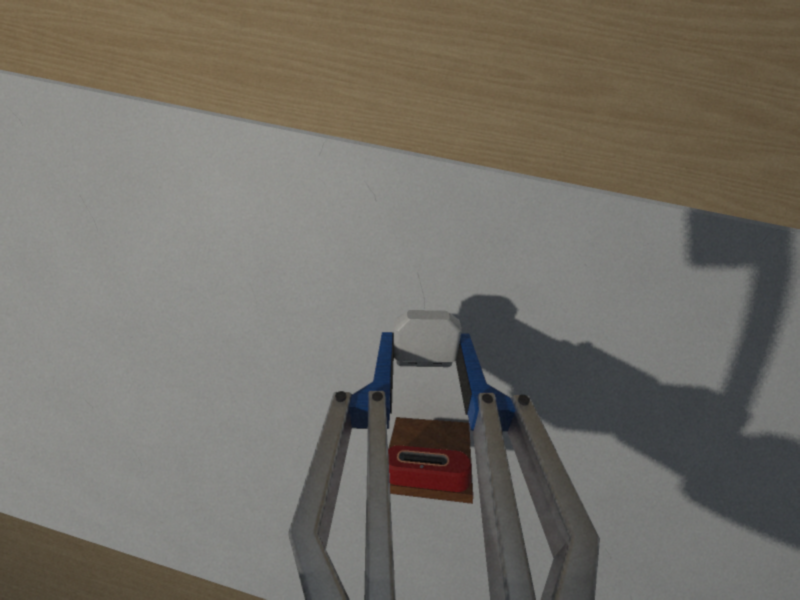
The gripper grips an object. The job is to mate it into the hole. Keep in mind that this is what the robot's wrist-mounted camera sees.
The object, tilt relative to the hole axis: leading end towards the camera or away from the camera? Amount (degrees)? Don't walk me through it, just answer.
away, 13°
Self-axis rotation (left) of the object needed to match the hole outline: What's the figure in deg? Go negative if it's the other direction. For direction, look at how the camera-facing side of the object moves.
9
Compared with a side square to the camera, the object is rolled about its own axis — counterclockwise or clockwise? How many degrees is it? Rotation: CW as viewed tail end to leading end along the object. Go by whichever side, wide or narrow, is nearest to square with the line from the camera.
counterclockwise, 7°
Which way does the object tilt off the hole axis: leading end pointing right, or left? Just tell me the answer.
left
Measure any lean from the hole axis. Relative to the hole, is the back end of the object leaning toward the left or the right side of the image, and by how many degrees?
Toward the right side, 4 degrees
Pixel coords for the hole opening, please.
(422, 458)
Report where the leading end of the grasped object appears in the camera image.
(424, 362)
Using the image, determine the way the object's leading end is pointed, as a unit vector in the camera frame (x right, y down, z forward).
[-0.02, 0.83, 0.56]
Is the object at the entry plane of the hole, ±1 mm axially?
no
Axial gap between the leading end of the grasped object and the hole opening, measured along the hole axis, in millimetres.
71.2 mm
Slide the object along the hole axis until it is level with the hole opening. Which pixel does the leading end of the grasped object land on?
(426, 459)
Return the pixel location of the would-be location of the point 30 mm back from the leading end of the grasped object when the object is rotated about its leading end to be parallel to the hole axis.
(423, 312)
